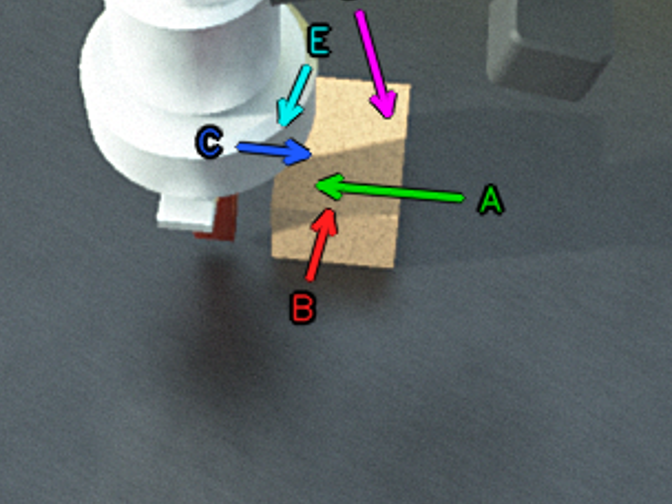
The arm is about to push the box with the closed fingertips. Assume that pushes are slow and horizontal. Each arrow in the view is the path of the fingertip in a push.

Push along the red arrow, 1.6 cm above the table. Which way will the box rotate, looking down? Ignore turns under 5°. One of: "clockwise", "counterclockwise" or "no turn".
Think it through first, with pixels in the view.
The push goes from (309, 278) to (328, 213).
In the view, it goes mostly up.
The center of mass is at (341, 170). Projected to the push's height, it's at (340, 174).
The push's line passes through the center of mass.
Pushing up, through the center of mass, slides it with almost no turn.
Answer: no turn
